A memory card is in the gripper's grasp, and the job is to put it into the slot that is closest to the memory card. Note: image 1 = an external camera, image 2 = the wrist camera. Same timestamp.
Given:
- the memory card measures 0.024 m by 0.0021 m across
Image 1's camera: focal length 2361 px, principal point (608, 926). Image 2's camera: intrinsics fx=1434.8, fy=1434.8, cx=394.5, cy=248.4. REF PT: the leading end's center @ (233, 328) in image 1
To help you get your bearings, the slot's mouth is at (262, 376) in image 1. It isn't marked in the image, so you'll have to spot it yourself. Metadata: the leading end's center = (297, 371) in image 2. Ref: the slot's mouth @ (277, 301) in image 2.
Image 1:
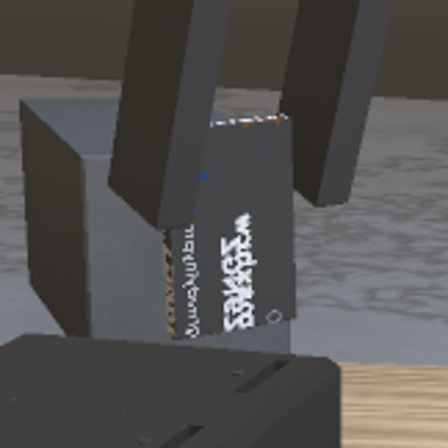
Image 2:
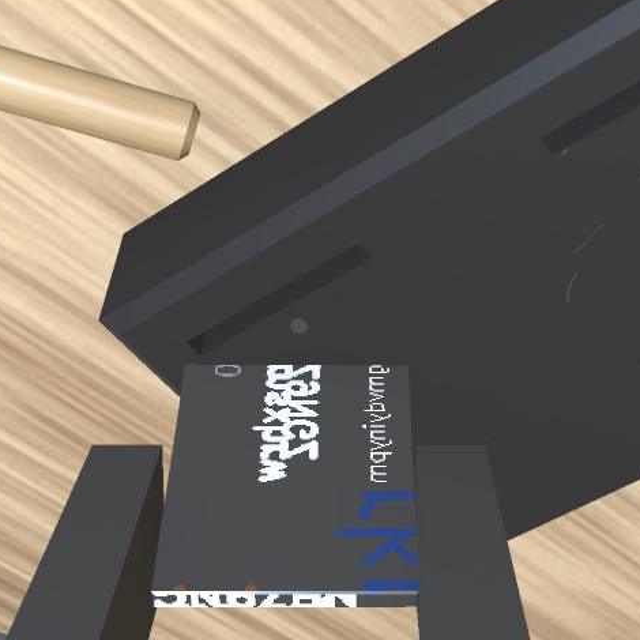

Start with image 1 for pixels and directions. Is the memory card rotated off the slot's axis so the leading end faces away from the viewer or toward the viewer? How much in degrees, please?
2 degrees away
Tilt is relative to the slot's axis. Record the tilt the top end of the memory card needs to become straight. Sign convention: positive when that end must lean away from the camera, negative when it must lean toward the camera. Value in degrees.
2°
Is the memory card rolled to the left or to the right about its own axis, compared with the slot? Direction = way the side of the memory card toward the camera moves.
Left
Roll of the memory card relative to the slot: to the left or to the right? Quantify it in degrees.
37 degrees left
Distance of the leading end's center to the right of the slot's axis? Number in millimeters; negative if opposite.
-4
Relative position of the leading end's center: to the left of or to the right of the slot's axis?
Left
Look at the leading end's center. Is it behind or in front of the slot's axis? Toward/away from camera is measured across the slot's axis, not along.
Behind
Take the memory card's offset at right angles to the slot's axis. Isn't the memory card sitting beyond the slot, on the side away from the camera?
Yes
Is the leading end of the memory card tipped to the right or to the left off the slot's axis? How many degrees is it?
1 degree right
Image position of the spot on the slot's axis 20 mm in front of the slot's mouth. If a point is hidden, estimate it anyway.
(260, 250)
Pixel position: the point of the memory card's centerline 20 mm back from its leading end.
(228, 201)
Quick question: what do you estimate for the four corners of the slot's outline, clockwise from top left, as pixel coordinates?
(233, 391), (275, 360), (289, 361), (248, 393)
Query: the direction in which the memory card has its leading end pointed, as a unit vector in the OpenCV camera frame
[-0.03, 0.88, 0.47]
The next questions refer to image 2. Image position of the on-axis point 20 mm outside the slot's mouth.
(260, 425)
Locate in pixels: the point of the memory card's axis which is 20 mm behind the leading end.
(290, 504)
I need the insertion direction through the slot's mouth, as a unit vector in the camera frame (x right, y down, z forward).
[0.02, -0.59, 0.81]
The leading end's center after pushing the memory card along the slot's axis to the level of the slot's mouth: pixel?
(301, 328)
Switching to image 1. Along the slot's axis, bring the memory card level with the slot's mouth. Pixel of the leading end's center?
(234, 373)
